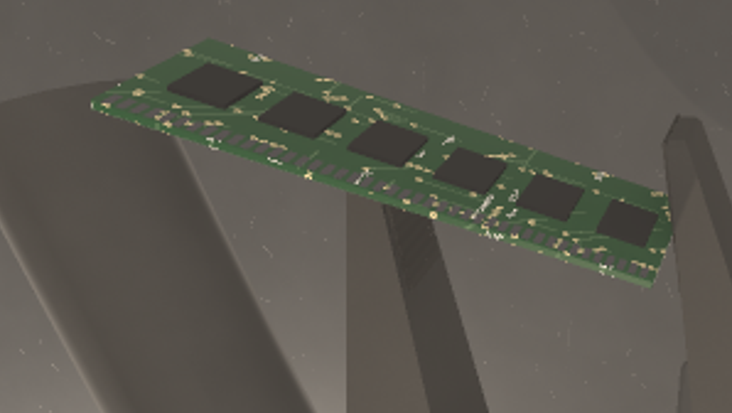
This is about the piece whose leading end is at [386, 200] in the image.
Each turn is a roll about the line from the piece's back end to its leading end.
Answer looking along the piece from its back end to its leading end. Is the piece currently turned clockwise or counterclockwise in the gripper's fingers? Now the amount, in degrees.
21 deg counterclockwise
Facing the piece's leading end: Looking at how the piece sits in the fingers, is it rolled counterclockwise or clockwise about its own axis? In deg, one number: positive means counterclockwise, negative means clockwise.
-21
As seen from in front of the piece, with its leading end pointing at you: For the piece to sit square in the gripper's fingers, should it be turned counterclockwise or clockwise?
Counterclockwise
